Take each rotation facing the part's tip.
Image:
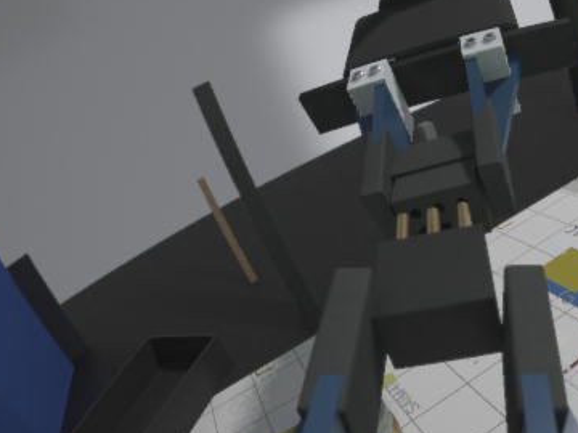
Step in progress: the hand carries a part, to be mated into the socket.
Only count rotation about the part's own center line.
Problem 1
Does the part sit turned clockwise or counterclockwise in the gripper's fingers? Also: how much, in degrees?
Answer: clockwise, 8°
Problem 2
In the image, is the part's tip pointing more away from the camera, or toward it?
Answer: away
